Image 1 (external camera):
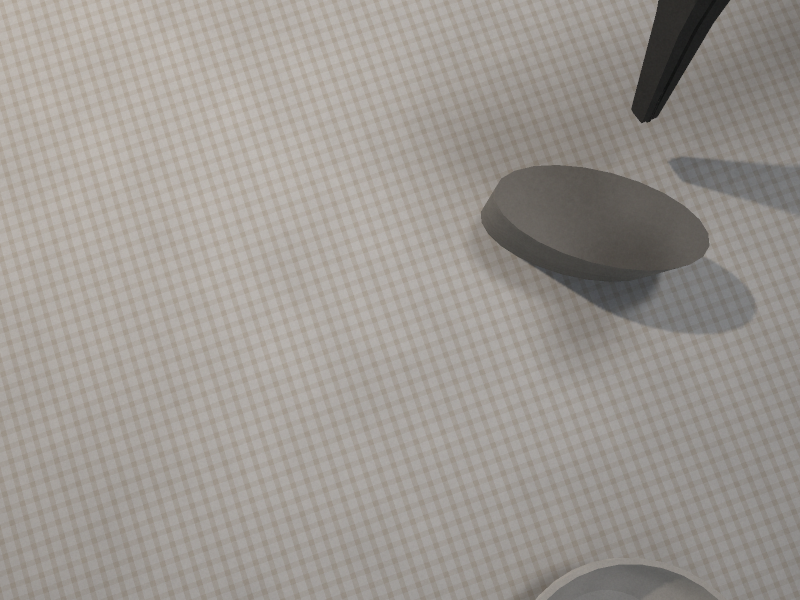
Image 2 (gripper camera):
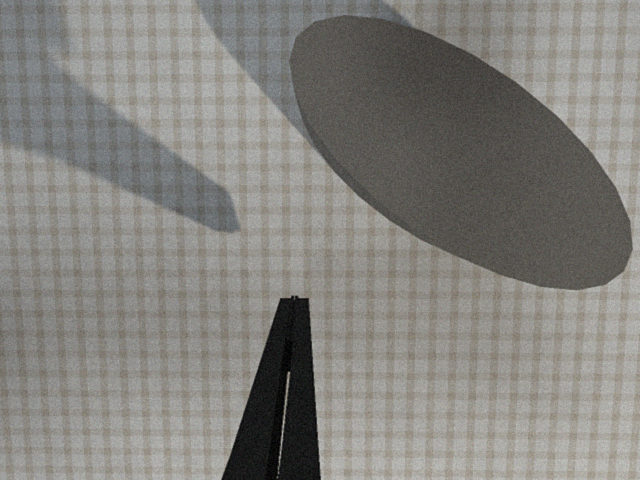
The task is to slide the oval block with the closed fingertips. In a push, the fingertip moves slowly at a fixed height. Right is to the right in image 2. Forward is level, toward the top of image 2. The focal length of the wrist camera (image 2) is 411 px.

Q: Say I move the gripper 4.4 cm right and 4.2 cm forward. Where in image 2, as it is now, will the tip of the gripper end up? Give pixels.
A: (433, 178)

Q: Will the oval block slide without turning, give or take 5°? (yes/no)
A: yes

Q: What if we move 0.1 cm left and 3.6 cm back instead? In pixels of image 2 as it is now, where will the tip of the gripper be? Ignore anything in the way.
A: (293, 413)

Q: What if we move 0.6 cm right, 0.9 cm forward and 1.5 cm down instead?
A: (316, 273)

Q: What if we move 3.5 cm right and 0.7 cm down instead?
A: (398, 304)

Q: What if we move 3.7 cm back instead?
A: (296, 417)

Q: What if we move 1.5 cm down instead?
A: (298, 298)
